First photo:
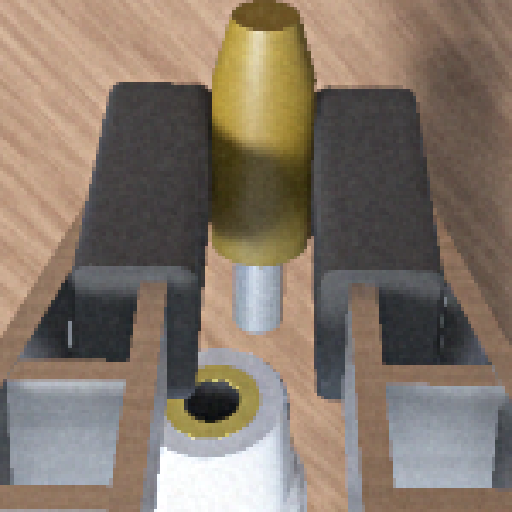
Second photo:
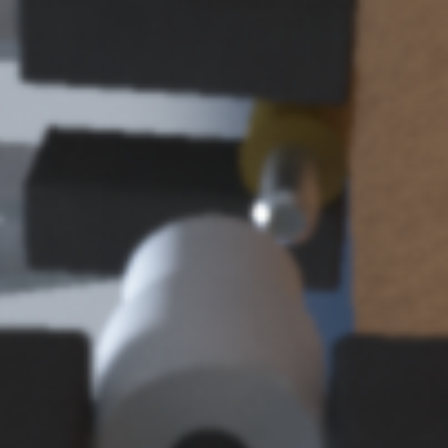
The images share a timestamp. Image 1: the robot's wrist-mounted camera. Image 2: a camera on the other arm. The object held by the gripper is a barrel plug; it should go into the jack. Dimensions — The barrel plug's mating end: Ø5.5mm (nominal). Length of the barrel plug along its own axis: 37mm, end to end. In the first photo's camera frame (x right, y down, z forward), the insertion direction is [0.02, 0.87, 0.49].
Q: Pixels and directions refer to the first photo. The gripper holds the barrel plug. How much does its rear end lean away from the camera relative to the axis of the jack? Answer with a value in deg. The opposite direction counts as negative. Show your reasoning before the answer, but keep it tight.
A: If it were straight, the barrel plug would be seen about 46° from end-on
It's seen about 52° from end-on
Its rear end leans 52 - 46 = 6° farther from the camera, so its tip points closer to the camera
So: 6
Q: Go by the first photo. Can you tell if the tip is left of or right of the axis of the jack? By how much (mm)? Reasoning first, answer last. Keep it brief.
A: Tip at (257, 322), jack at (212, 401)
Gap along the axis ≈ 4.8 mm
Pushed straight in, it lands at (259, 354)
Its miss has a component of 50.5 px right
Scale that way ≈ 9.39 px/mm
Offset = 50.5 / 9.39 = 5.4 mm
So: right, 5.4 mm
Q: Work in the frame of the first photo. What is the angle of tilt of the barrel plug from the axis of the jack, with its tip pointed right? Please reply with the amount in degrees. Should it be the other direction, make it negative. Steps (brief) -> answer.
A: Tip at (257, 322)
30 mm back along its center line: (264, 77)
If it were straight, that would be at (243, 94)
The difference has a component of 23.1 px right
At about 10.15 px/mm, that's 23.1 / 10.15 = 2.3 mm
Its rear end leans asin(2.3 / 30) = 4° that way, so its tip points left
So: -4
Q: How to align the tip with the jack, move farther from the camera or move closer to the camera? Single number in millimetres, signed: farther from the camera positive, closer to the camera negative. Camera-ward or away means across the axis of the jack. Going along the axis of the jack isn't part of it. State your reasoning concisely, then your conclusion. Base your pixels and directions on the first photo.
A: The first photo: tip at (257, 322), jack at (212, 401)
The second photo: tip at (285, 222), jack at (213, 293)
Let g be the gap along the axis, d the offset away from the first photo's camera, and s the offset to the right in the first photo
s ≈ 5.4 mm
In the first photo it looks 7.5 mm out along the axis: 0.69 g + 0.73 d - 0.02 s = 7.5
In the second photo it looks 6.4 mm across the axis (right is positive): 1.0 d + 0.08 s = 6.4
Solving: g = 4.7 mm, d = 6.0 mm
So: -6.0
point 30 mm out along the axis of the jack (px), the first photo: (193, 176)
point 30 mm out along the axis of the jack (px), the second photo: (217, 153)
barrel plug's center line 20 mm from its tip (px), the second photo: (301, 121)
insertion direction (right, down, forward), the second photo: [0.01, 0.39, -0.92]
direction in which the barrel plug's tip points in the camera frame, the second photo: [-0.09, 0.44, -0.89]
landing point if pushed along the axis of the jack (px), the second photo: (286, 246)
